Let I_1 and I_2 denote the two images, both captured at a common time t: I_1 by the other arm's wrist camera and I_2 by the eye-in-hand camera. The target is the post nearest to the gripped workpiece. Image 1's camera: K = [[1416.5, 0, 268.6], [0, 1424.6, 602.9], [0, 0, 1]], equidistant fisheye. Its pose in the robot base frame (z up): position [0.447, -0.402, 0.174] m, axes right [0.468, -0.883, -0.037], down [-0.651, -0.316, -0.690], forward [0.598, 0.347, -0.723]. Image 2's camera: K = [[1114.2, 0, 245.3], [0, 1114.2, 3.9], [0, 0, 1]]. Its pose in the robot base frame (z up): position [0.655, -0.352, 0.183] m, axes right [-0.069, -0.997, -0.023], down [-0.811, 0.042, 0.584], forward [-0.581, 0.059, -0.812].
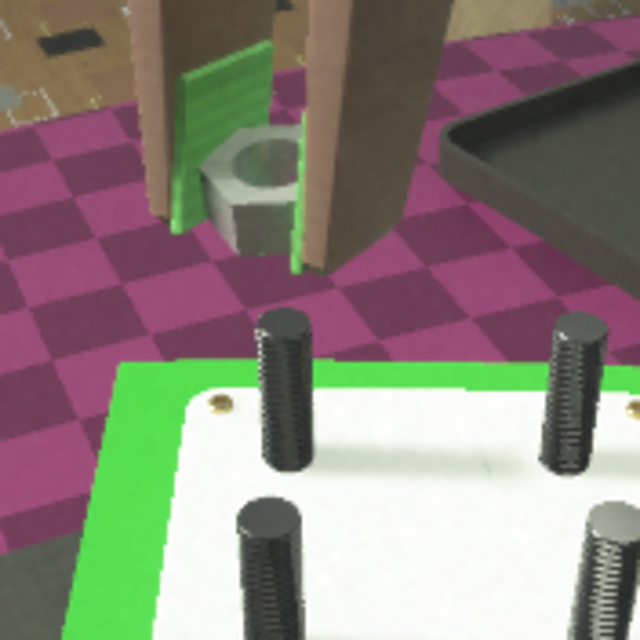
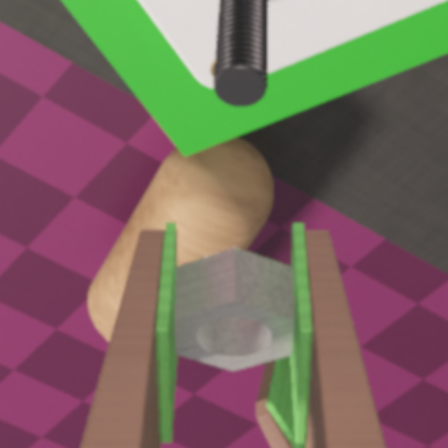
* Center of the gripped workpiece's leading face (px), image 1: x=278, y=216
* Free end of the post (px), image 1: x=268, y=516
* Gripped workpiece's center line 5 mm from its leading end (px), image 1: x=274, y=177
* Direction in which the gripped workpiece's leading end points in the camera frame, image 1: [0.09, 0.58, 0.81]
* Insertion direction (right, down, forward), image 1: [0.04, 0.69, 0.72]
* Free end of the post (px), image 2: x=240, y=87
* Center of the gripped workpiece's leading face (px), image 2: x=234, y=282
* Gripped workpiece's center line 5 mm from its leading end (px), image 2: x=234, y=322
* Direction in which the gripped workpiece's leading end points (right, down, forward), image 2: [0.00, -0.69, 0.72]
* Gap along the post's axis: 38.8 mm
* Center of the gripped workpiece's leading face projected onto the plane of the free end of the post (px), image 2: x=242, y=66
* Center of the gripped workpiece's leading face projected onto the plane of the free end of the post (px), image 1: x=289, y=498
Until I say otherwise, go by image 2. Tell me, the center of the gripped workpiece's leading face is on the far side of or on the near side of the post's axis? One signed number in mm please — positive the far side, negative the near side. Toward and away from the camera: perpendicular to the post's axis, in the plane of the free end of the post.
-3.9
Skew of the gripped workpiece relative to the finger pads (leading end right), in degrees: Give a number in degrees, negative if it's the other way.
0
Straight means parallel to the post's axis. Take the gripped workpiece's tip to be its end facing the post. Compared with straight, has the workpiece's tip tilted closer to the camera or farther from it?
Closer to the camera.
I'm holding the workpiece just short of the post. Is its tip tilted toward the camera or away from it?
Toward the camera.
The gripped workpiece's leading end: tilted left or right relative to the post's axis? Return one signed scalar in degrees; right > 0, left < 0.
-2
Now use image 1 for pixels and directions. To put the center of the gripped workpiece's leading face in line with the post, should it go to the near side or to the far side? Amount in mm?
3.0 mm to the near side
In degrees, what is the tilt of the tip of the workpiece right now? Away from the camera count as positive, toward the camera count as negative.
+8°
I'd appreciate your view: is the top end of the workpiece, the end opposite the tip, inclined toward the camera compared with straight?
Yes
